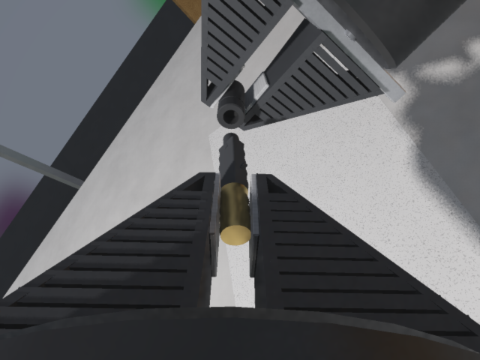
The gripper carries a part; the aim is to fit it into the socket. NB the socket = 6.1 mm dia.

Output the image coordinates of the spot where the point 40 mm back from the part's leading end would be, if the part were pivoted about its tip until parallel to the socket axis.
(226, 222)

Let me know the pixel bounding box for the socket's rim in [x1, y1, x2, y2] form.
[222, 109, 238, 124]

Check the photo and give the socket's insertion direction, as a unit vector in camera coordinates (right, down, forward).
[0.00, -0.64, 0.77]

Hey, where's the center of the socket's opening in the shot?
(230, 117)

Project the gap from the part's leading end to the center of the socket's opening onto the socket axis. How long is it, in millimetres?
11 mm

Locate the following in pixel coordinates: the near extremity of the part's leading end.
(231, 132)

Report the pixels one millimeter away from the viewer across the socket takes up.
2.4

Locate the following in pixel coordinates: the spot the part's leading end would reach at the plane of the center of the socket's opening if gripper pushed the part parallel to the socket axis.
(231, 123)

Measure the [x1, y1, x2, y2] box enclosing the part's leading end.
[222, 132, 239, 146]

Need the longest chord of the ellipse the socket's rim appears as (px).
16 px

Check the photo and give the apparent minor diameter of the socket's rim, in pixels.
14 px

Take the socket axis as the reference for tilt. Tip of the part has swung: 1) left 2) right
1

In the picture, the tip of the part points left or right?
left

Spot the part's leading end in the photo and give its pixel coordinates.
(231, 139)

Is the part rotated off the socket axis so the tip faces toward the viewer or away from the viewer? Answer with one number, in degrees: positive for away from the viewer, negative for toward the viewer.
0

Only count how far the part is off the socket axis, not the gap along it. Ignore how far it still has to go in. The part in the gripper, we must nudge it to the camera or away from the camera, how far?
To the camera, 3 mm.

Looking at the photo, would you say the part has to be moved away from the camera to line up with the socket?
No

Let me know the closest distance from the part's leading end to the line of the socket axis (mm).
3 mm
